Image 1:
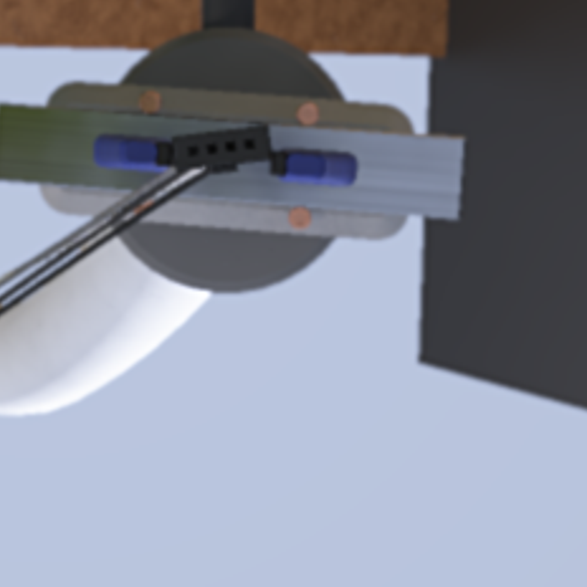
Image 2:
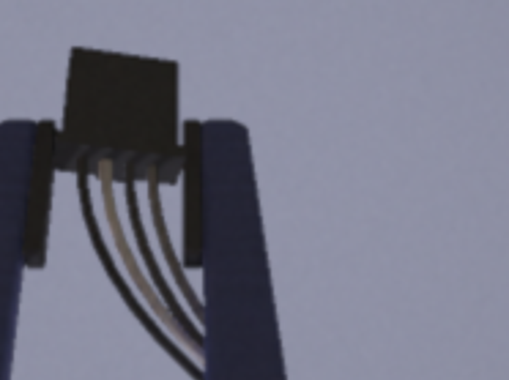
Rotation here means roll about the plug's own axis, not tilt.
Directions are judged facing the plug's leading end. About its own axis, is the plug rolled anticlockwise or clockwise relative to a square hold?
Anticlockwise
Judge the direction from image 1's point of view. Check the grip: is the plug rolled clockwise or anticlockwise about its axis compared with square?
Anticlockwise
